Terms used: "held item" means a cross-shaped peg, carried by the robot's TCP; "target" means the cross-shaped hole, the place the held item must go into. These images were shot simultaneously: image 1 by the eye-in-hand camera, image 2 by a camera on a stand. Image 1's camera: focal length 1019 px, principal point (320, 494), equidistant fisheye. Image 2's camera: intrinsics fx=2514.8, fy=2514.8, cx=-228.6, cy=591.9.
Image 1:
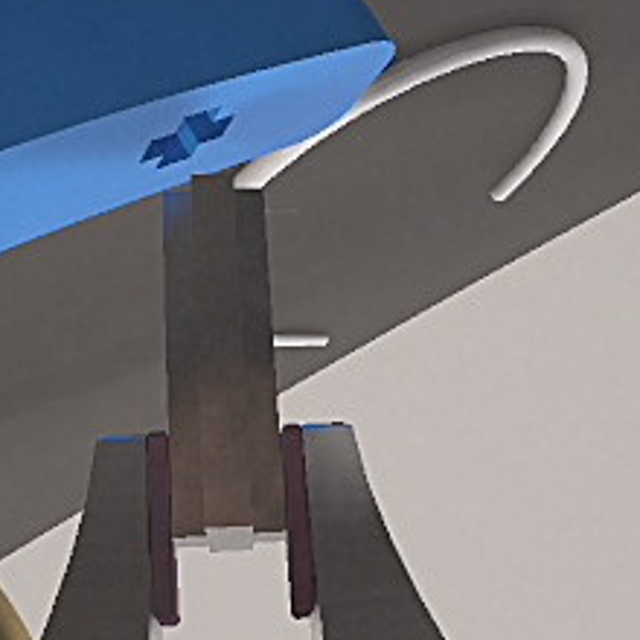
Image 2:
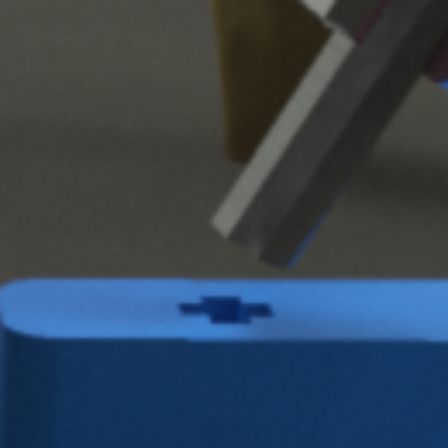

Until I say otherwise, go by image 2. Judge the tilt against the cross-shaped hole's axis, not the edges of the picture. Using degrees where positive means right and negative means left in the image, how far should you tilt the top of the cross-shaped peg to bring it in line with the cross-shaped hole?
-29°
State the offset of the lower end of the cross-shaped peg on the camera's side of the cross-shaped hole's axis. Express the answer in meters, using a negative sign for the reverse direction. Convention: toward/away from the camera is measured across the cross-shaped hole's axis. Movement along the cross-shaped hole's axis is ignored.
0.002
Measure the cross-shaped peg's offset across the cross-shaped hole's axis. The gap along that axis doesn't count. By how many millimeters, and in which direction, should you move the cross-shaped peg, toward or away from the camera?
2 mm away from the camera
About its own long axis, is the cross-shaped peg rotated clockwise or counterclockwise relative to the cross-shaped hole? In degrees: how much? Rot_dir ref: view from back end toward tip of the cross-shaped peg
20° counterclockwise
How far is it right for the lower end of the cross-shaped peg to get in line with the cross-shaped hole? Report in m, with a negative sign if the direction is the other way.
-0.003
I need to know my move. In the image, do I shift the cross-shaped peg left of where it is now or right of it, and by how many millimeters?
Left of it, 3 mm
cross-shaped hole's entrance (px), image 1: (187, 138)
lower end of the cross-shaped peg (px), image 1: (213, 200)
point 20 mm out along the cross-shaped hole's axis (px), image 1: (264, 269)
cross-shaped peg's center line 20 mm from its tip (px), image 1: (220, 349)
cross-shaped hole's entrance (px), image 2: (225, 309)
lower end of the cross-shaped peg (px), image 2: (251, 245)
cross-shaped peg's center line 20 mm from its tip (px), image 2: (334, 119)
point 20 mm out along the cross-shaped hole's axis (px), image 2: (236, 168)
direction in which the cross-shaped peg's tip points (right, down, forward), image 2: [-0.48, 0.78, 0.40]
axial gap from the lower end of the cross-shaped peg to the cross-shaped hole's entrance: 0.010 m
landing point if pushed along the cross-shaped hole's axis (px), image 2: (246, 314)
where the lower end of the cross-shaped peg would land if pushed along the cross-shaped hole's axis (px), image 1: (175, 135)
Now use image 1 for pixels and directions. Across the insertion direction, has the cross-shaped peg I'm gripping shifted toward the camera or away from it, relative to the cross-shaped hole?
It has shifted toward the camera.
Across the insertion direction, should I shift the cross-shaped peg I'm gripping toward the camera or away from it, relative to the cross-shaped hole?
I should shift it away from the camera.
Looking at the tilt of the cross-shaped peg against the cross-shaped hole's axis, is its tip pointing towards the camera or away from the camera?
away
